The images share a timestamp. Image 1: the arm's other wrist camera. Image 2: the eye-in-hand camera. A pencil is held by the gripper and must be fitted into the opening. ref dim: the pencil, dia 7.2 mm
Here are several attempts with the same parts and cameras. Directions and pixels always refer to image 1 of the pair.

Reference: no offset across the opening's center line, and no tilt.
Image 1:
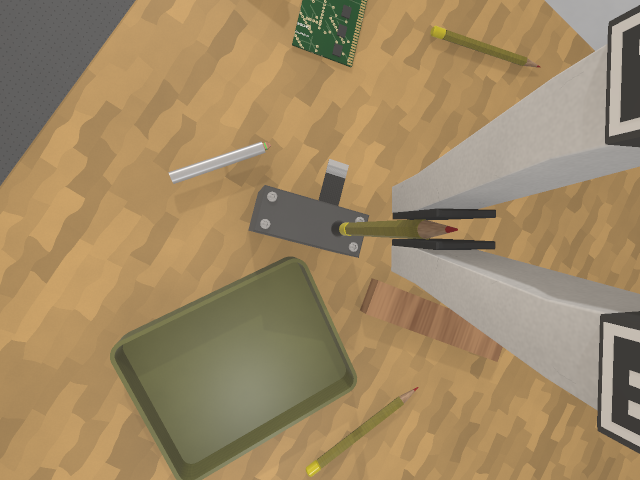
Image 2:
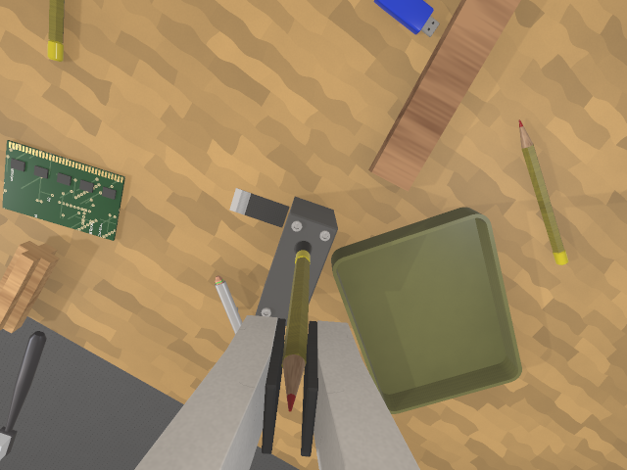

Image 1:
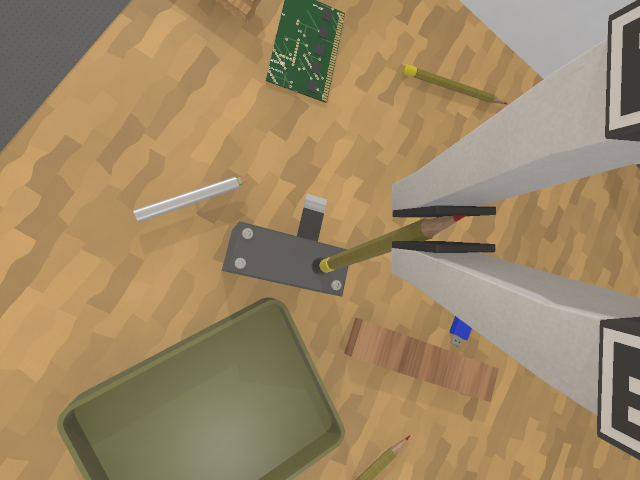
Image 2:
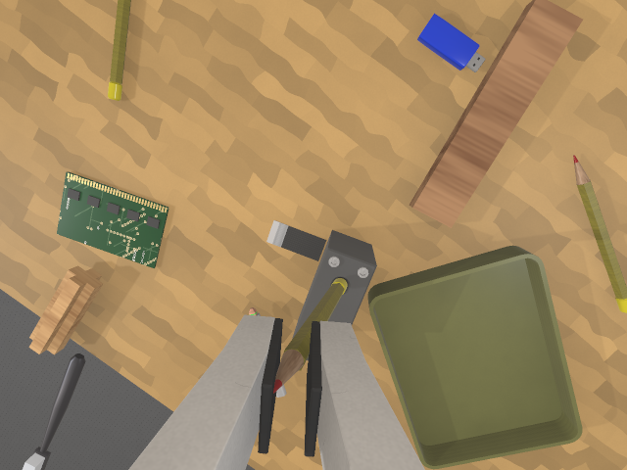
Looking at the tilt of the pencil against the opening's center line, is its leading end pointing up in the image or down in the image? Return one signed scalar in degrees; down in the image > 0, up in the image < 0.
8
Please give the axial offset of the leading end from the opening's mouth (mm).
2.8 mm

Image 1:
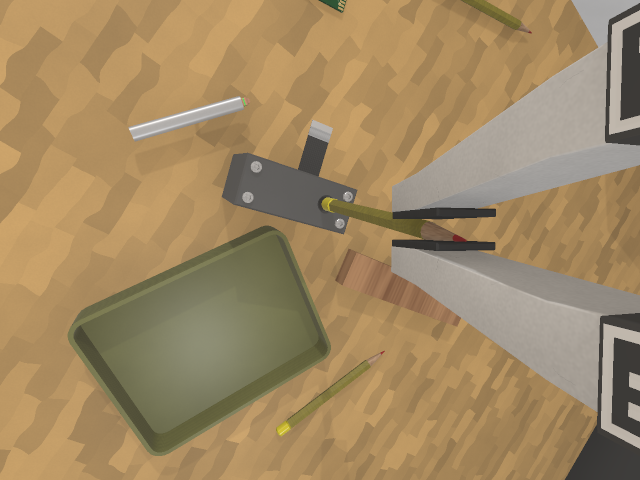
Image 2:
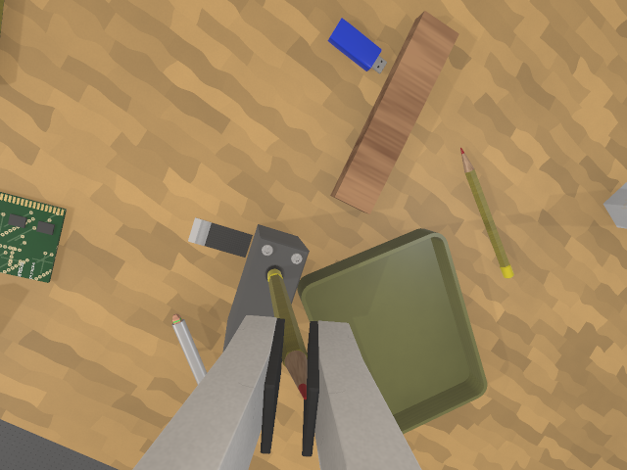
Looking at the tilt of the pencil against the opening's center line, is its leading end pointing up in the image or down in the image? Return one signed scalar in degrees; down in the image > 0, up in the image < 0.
0
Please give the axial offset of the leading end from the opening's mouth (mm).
1.5 mm

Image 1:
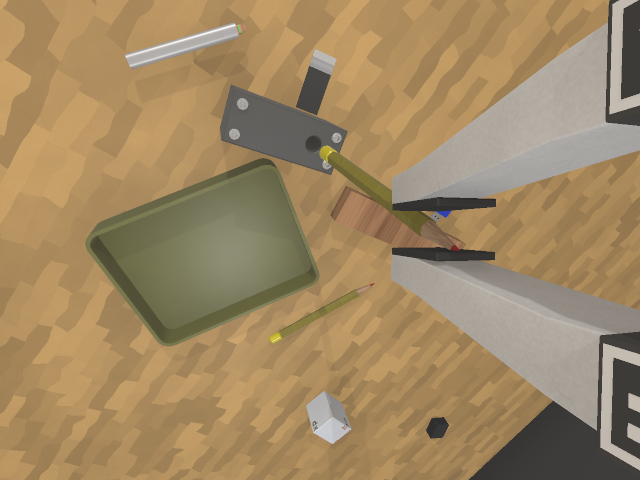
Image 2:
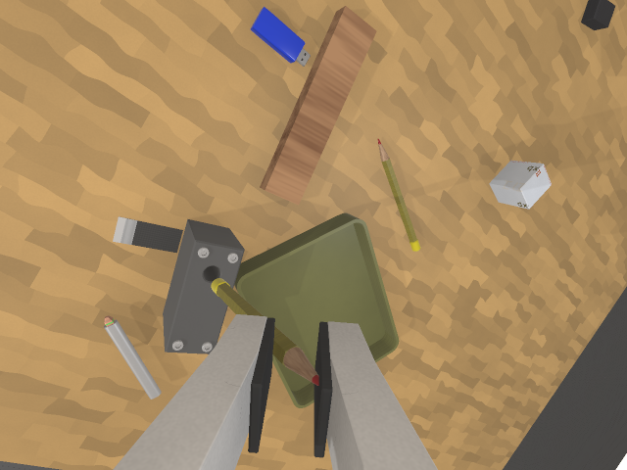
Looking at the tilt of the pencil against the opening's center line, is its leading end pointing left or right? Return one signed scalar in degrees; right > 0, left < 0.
-9
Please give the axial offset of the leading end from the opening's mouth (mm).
18.0 mm
